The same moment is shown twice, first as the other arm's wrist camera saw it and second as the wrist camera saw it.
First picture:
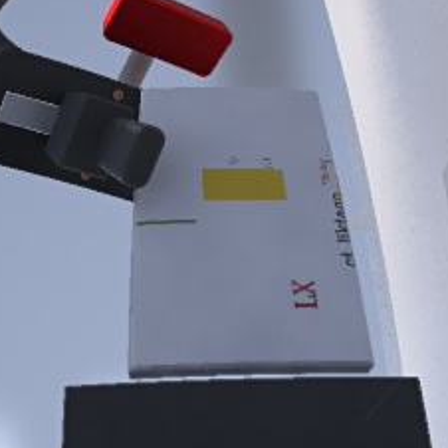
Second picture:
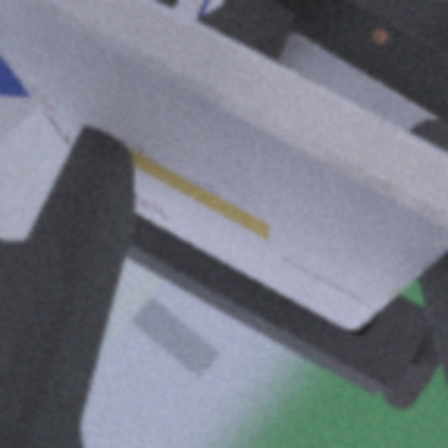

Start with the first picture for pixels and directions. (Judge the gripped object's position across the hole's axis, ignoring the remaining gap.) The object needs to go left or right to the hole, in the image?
Left
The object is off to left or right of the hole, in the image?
Right
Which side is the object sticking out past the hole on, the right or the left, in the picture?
right
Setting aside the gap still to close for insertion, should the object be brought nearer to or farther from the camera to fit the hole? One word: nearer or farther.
nearer
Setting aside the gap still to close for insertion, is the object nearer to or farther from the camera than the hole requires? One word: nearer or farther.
farther
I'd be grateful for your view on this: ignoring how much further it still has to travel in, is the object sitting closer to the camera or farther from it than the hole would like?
farther
